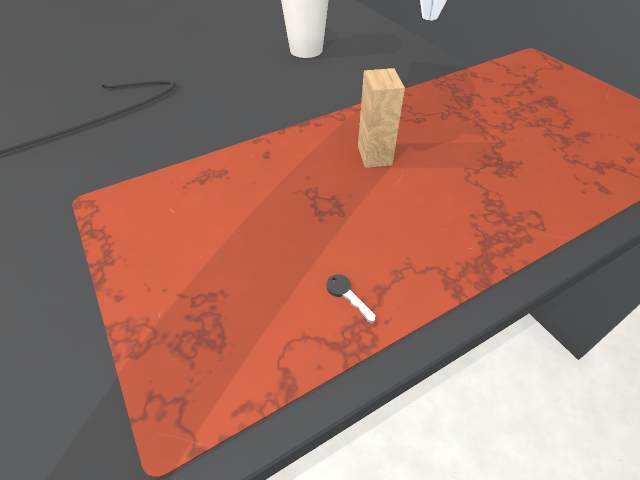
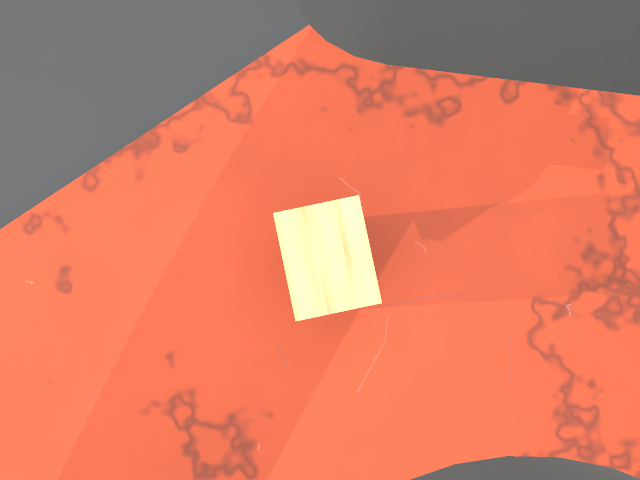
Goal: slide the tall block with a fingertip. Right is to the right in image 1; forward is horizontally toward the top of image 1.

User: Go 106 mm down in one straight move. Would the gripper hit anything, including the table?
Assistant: No.
